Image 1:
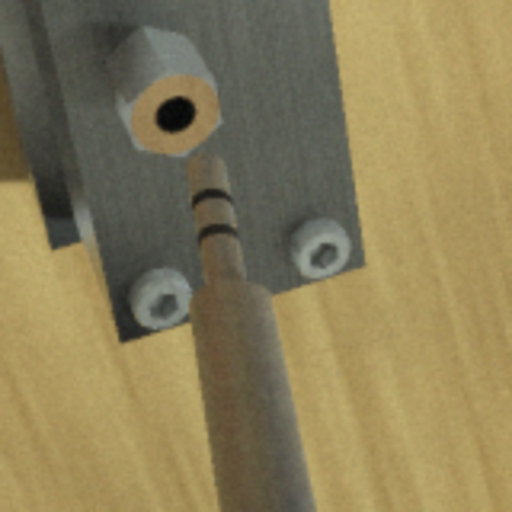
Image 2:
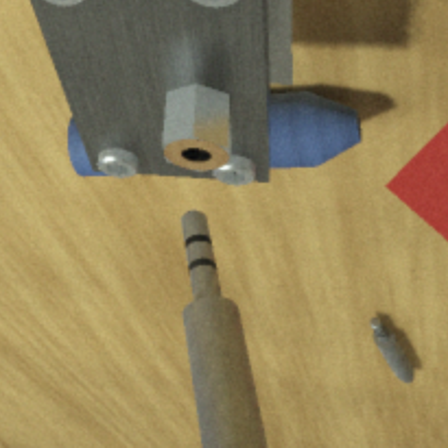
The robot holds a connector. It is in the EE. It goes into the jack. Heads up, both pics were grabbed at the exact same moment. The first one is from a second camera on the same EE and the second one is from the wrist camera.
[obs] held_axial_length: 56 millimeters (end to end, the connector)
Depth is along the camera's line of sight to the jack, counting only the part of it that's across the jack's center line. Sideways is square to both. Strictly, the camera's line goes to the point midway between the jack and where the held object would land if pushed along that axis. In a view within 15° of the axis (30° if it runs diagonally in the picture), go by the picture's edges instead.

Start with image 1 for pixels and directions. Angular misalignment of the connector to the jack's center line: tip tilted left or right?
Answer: right

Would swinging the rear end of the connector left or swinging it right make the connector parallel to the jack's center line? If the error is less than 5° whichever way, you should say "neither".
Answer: right

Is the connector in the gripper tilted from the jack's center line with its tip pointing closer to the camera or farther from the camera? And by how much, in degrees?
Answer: closer, 9.6°

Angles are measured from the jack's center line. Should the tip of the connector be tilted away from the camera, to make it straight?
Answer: Yes

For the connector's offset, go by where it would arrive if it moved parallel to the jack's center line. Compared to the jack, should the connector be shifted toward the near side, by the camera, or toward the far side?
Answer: Toward the far side, 0.8 mm.

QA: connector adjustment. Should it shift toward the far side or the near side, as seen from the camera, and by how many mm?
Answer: Far side, 0.8 mm

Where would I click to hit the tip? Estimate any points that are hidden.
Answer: (204, 161)

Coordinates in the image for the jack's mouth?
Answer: (175, 114)

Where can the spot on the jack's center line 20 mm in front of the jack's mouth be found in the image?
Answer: (252, 255)

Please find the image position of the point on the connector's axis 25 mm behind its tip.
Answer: (255, 442)

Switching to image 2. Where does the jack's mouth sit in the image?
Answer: (196, 154)

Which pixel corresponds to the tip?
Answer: (193, 215)

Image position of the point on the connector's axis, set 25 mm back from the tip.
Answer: (227, 406)

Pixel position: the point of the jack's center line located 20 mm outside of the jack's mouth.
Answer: (187, 300)

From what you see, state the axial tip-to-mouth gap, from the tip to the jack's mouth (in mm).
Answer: 8.6 mm

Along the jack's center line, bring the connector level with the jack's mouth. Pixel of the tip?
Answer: (196, 157)

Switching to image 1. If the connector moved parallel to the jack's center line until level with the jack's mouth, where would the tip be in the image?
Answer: (174, 107)

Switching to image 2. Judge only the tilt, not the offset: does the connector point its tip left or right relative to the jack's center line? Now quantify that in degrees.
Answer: left, 11.2°

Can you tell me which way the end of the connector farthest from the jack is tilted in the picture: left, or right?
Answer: Right
